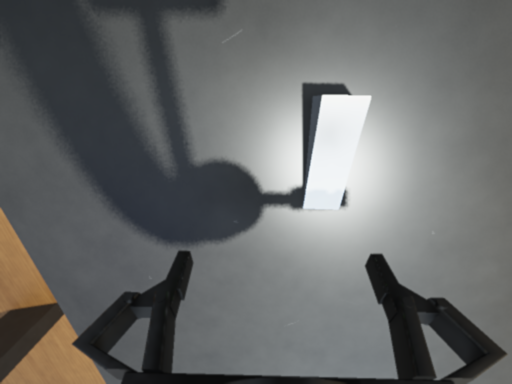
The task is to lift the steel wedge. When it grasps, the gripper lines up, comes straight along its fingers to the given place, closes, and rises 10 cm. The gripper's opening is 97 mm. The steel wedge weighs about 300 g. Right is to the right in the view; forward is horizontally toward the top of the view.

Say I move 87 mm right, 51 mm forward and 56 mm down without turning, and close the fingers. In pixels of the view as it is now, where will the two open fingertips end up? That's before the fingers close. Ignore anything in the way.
[332, 147] and [475, 148]

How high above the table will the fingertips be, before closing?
12 mm

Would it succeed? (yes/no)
no
